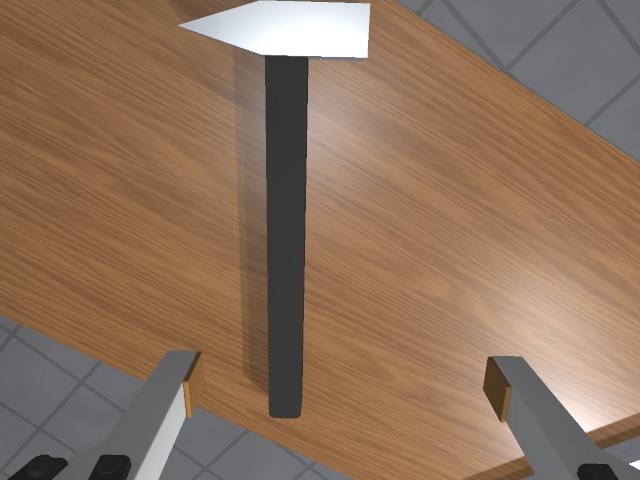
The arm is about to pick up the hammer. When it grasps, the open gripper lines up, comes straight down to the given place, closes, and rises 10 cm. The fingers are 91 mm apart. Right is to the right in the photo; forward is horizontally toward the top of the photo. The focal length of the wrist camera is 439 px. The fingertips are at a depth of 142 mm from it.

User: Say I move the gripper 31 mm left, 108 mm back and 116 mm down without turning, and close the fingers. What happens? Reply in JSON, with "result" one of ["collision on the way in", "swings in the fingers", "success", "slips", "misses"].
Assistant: {"result": "swings in the fingers"}

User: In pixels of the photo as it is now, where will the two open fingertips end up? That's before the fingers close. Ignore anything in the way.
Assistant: [217, 404] and [356, 406]

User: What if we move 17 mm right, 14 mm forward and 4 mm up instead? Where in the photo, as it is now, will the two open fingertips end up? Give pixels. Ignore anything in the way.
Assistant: [252, 335] and [551, 340]

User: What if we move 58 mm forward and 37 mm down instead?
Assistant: [217, 170] and [468, 173]

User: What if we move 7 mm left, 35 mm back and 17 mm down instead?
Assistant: [204, 419] and [440, 423]
